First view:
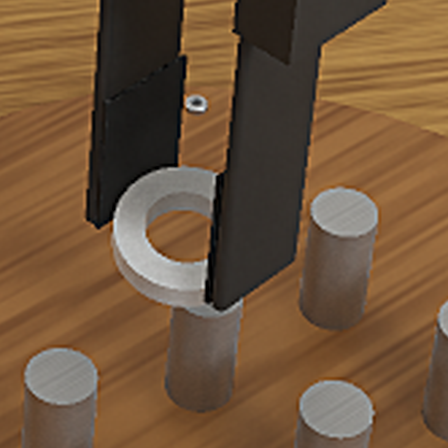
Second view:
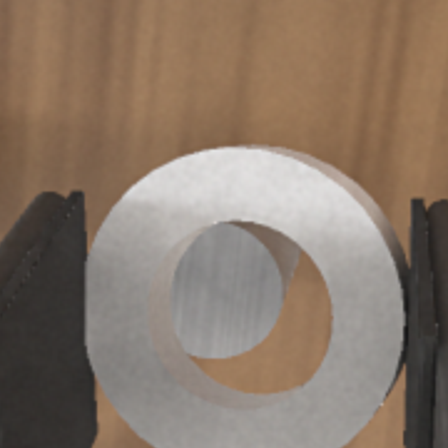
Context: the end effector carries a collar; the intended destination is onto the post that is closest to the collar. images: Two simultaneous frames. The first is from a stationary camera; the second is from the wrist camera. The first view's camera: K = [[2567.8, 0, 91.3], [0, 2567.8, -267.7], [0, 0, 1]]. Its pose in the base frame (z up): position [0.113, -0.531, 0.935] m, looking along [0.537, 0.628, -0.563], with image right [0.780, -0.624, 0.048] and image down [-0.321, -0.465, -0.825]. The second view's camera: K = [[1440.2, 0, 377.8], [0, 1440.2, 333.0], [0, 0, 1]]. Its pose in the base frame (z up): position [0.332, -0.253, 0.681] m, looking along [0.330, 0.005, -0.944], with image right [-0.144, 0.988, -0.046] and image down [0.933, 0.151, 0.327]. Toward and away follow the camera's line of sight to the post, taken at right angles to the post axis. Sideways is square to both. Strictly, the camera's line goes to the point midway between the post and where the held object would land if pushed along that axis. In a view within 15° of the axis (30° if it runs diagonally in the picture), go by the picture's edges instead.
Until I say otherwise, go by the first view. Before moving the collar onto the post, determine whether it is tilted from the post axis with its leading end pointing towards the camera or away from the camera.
Away

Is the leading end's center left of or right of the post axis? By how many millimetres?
Left, 5.9 mm

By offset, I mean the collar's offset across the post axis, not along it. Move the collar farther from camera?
No

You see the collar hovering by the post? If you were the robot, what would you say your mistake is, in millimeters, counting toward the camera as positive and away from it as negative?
-2.1 mm

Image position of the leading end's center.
(184, 244)

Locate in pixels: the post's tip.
(208, 290)

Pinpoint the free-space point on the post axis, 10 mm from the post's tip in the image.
(212, 256)

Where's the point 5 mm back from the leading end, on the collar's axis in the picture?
(185, 231)

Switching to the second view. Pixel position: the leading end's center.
(257, 305)

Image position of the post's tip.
(210, 290)

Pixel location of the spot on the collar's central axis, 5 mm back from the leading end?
(243, 313)

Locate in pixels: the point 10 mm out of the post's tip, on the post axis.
(193, 322)

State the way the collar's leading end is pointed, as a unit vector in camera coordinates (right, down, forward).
[0.17, -0.17, 0.97]

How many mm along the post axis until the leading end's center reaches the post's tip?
10.1 mm

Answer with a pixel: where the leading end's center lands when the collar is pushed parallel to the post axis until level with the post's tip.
(270, 273)

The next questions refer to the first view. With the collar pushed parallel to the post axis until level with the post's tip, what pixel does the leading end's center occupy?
(180, 280)

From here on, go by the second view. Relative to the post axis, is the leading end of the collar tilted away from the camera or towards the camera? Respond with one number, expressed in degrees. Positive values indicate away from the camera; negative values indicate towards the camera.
5

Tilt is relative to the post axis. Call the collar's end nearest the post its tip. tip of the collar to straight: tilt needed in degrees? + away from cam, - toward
-5°
